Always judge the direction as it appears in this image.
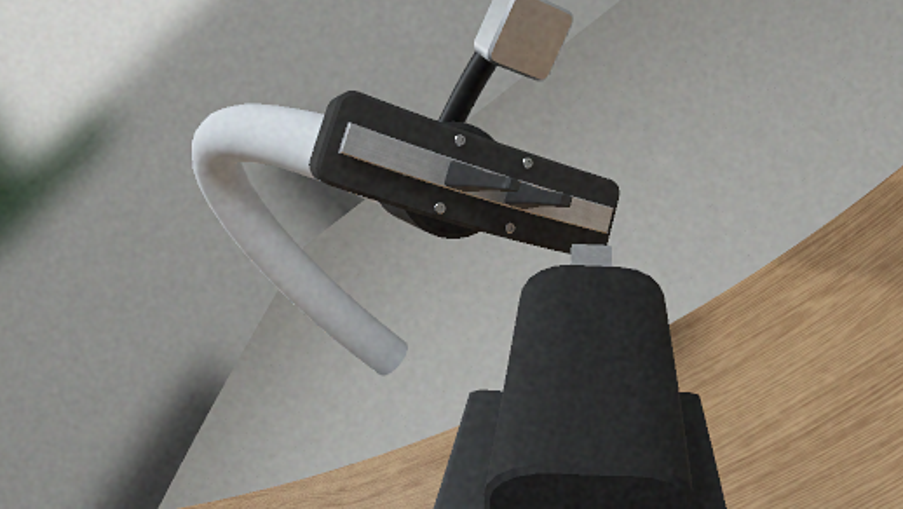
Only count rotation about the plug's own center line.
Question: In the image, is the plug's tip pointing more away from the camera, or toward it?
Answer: Away
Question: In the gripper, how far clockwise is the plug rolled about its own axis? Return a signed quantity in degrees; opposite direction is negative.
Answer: 3
